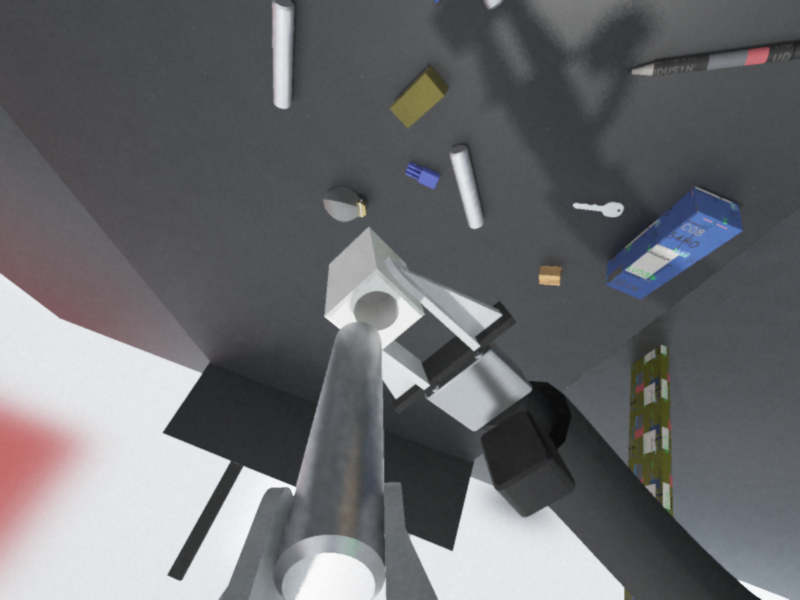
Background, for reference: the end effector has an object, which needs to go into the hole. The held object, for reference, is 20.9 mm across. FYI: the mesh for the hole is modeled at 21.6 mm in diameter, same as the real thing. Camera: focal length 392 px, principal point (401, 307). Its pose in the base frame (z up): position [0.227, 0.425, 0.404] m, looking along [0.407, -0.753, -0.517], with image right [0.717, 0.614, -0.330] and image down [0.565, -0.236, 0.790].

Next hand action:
Tilt the object's tail end 4° right and 10° to the far side, pivoting on its tip. Move the object 9.6 mm right and 7.5 mm to the near side. Then slide it straight in.
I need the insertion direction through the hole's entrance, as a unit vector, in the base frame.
[0.00, -0.63, -0.78]
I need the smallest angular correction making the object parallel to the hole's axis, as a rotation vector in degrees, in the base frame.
[4, 7, -6]
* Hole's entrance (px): (376, 311)
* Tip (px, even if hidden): (358, 341)
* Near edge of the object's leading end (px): (356, 324)
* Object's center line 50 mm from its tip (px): (351, 402)
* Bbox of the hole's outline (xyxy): [353, 291, 399, 330]
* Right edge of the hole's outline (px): (399, 309)
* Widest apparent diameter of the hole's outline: 46 px
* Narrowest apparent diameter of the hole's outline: 40 px
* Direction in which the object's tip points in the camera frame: [-0.05, -0.32, 0.95]
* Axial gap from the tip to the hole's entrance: 12.7 mm
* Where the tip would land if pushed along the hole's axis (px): (357, 327)
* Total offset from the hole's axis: 12.2 mm
